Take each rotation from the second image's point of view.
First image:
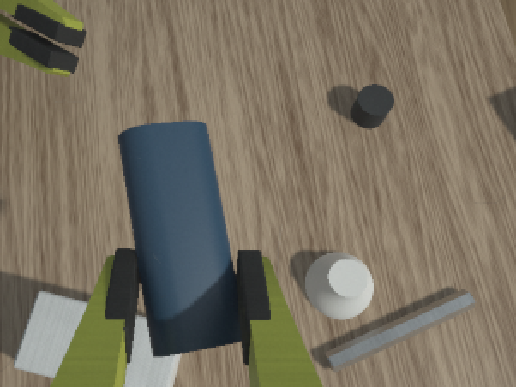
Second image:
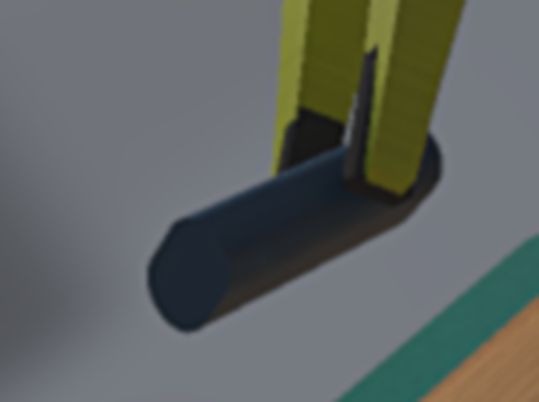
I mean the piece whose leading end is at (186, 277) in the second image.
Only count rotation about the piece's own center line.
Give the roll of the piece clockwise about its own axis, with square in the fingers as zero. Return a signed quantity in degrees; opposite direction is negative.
-14

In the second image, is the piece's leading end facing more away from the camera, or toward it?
Toward
